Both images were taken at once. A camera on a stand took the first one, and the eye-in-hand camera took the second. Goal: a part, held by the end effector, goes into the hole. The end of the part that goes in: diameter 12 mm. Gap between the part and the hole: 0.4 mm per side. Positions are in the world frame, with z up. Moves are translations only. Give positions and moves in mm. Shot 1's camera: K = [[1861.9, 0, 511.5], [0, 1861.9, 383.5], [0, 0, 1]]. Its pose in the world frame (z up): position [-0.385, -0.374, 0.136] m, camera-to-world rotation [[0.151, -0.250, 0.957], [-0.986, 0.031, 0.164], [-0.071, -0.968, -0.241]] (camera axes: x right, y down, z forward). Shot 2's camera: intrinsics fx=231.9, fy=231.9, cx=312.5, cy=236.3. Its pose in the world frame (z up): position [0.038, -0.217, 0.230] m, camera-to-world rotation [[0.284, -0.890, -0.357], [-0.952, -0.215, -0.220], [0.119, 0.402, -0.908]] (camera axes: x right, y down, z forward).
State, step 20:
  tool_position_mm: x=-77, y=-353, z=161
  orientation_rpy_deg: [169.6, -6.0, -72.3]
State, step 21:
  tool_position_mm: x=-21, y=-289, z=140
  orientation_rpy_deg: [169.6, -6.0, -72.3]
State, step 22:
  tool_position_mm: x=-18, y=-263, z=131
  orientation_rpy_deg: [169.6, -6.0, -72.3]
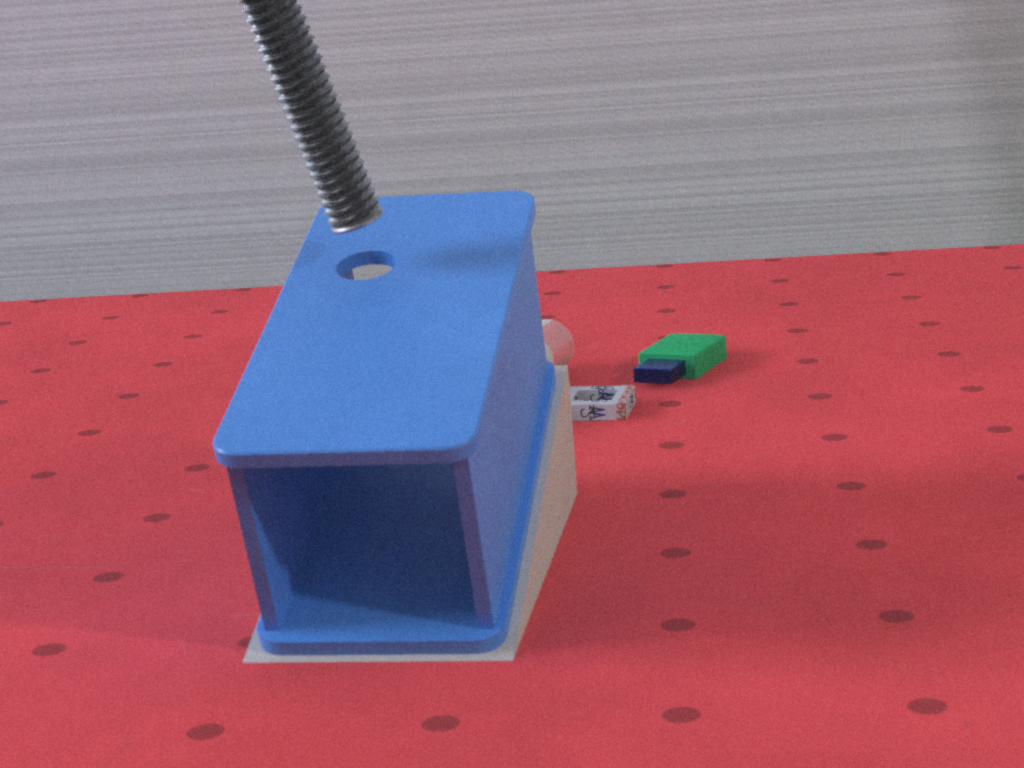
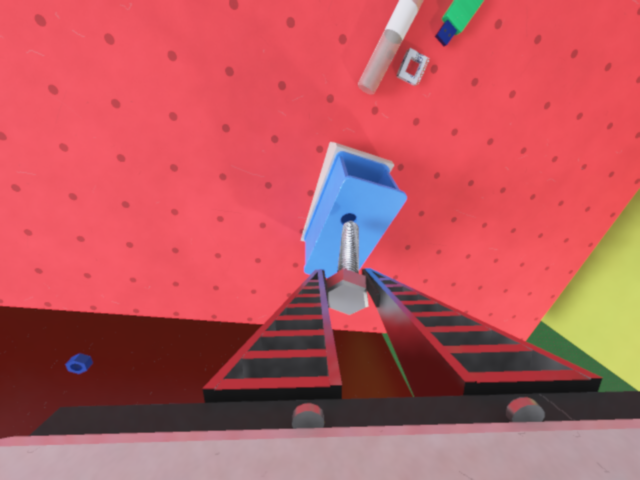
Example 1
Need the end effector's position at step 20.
x=-77, y=-353, z=161
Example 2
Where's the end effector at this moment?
x=-18, y=-263, z=131
